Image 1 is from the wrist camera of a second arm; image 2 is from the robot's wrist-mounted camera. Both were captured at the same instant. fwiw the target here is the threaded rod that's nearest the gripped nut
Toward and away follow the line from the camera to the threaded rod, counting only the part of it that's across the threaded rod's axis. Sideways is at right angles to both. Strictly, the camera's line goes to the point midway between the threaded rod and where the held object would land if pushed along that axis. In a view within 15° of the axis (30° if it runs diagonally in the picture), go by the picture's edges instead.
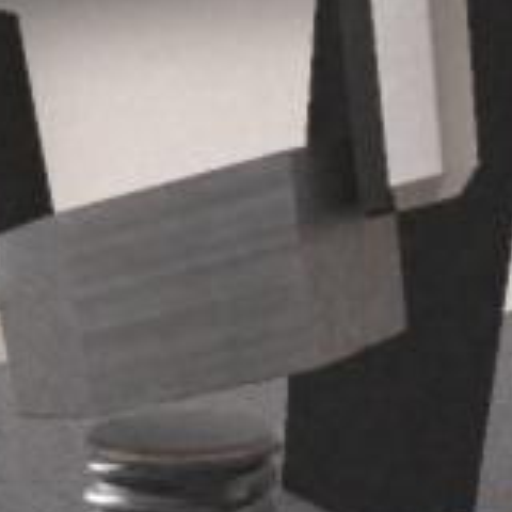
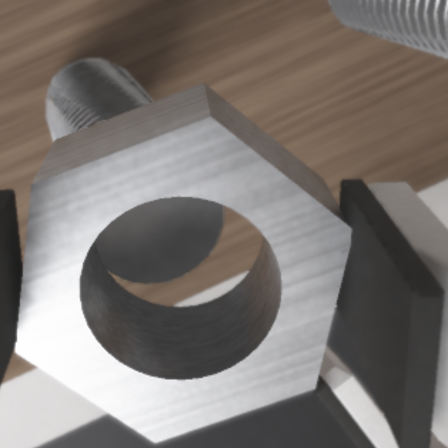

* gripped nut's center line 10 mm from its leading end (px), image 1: (187, 268)
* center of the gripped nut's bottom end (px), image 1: (204, 376)
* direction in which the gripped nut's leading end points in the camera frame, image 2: [-0.03, -0.34, 0.94]
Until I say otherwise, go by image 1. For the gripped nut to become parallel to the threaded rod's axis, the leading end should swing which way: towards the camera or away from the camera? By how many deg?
4° away
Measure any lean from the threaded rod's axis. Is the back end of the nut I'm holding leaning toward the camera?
No.
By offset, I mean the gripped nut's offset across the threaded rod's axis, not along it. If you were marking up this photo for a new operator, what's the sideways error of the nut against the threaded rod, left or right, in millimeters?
Right, 2 mm
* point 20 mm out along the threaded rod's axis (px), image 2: (190, 285)
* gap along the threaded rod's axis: 5 mm
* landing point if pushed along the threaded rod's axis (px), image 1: (202, 429)
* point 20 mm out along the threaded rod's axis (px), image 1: (188, 209)
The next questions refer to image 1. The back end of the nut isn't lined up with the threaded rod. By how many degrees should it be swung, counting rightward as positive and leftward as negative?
+11°
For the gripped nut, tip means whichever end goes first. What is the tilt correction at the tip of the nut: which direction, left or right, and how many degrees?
Left, 11°
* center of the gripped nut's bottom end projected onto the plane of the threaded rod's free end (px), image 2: (170, 216)
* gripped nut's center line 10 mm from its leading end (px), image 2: (180, 264)
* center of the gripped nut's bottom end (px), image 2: (179, 230)
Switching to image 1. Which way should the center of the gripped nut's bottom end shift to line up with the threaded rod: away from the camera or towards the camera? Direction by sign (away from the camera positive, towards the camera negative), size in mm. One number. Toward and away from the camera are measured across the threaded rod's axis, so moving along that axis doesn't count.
1
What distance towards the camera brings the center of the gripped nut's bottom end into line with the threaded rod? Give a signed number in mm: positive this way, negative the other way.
-1
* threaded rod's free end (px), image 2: (154, 218)
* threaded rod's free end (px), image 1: (181, 428)
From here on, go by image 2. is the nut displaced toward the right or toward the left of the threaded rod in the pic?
toward the right
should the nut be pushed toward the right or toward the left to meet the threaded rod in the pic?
toward the left
